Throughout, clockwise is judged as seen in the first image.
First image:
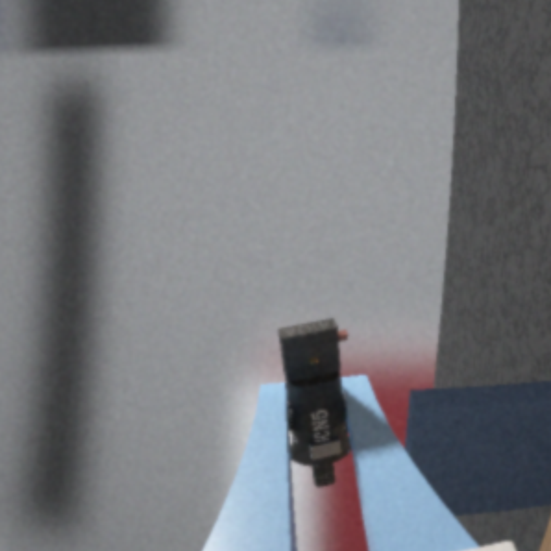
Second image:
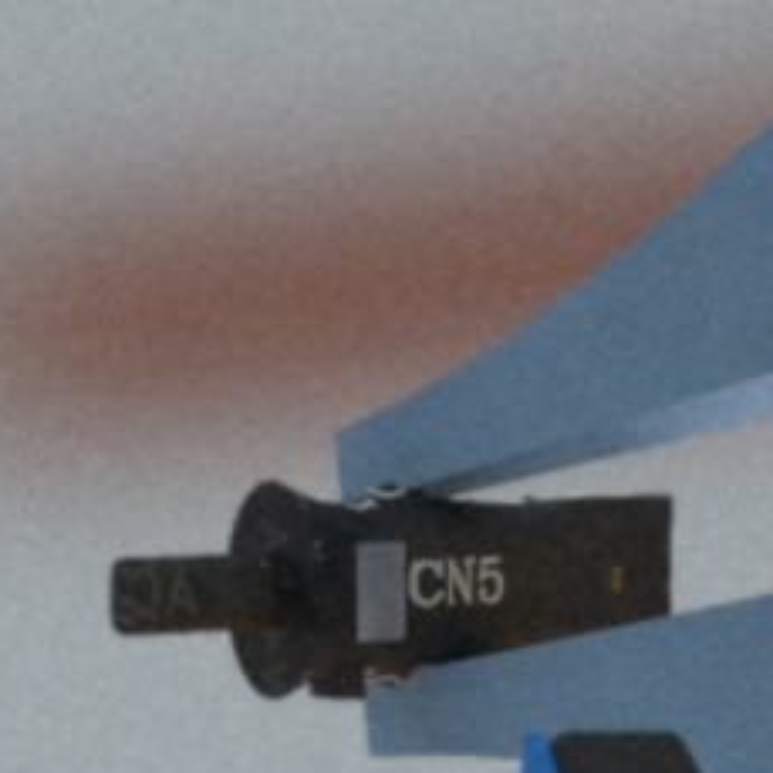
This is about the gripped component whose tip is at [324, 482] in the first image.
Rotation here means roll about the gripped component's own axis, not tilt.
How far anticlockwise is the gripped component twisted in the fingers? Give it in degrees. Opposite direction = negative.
11
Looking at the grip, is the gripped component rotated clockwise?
no
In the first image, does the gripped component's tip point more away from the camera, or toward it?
away
